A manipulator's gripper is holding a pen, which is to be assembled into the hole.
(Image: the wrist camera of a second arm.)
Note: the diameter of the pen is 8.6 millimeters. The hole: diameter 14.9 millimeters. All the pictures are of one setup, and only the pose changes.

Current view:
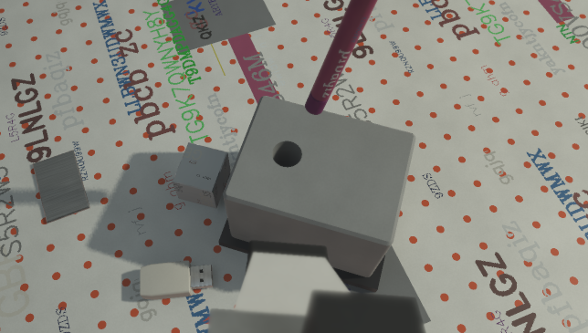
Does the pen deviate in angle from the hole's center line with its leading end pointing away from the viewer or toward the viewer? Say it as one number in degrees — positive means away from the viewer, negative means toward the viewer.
-4.0
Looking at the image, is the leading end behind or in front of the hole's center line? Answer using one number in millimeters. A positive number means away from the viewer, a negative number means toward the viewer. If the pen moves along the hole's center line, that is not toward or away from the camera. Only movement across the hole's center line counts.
9.8
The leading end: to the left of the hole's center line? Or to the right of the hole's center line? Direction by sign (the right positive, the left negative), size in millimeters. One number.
10.3

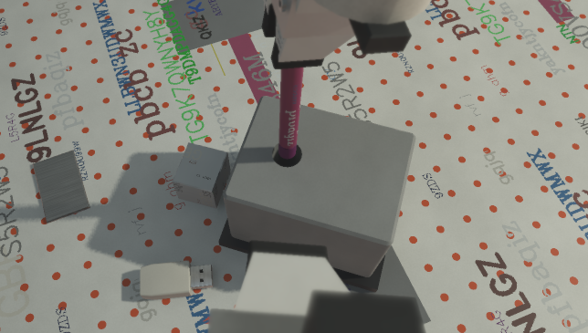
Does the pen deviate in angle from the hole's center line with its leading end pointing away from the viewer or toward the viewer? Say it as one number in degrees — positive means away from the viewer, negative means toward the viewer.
0.0
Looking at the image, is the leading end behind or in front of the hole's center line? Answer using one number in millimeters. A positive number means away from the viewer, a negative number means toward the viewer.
0.0
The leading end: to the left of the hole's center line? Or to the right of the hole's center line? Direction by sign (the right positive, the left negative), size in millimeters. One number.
0.0

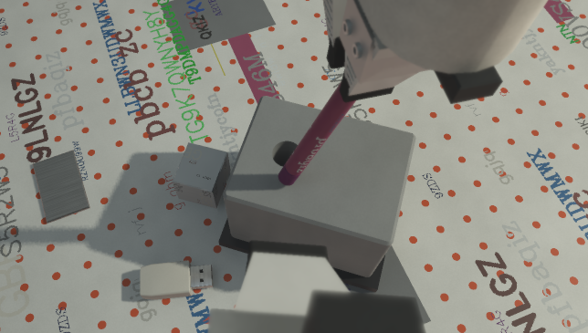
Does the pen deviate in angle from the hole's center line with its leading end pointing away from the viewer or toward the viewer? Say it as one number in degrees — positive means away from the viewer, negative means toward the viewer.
-4.8
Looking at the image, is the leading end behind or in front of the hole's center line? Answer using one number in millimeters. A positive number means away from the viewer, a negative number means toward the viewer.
-15.3

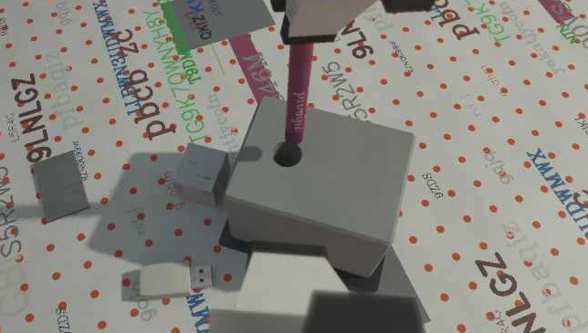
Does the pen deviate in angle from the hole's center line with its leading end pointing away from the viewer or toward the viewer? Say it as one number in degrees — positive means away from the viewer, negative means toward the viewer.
0.4
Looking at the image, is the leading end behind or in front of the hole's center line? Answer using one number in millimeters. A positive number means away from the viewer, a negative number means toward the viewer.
1.2
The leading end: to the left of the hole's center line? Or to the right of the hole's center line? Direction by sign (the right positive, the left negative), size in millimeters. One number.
2.7

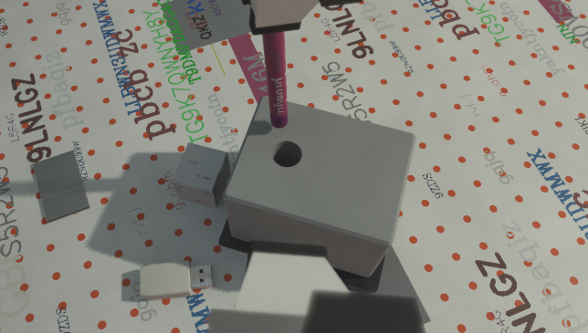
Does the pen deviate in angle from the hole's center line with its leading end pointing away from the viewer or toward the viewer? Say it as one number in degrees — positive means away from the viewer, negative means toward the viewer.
2.0
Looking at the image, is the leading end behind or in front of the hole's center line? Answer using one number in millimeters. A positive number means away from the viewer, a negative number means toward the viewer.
15.5
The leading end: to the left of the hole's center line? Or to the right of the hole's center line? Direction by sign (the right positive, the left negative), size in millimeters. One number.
-4.5

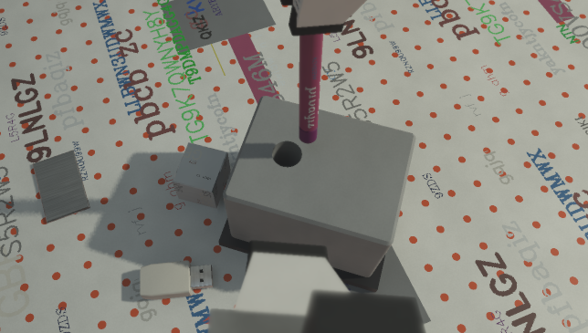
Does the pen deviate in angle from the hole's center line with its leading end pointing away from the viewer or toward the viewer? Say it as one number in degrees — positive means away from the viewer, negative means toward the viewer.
-1.8
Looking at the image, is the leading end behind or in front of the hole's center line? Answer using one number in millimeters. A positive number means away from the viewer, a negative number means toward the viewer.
3.5
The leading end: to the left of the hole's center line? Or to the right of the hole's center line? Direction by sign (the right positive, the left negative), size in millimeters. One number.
9.3

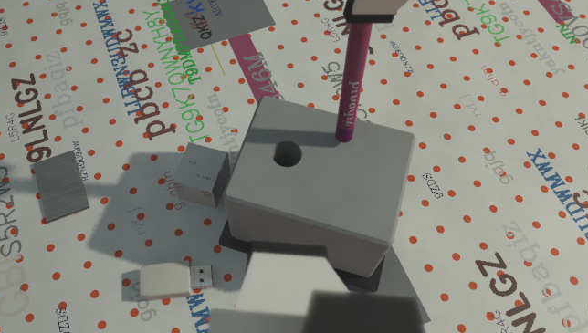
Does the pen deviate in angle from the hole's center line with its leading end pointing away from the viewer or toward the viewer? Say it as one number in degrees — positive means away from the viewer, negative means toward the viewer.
-7.6
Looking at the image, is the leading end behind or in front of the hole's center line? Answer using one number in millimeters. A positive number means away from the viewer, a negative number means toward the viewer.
12.8
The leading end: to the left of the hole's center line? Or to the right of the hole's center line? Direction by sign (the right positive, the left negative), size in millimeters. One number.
26.3

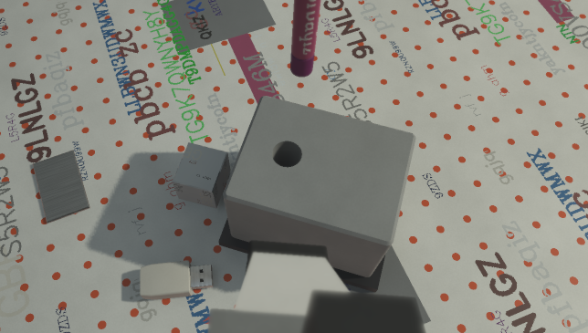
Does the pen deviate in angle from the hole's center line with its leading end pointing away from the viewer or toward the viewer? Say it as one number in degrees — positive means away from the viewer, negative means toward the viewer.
0.0
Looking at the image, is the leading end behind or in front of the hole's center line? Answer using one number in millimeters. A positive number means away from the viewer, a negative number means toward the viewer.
1.0
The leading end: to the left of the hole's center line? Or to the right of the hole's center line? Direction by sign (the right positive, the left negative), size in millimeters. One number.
3.5
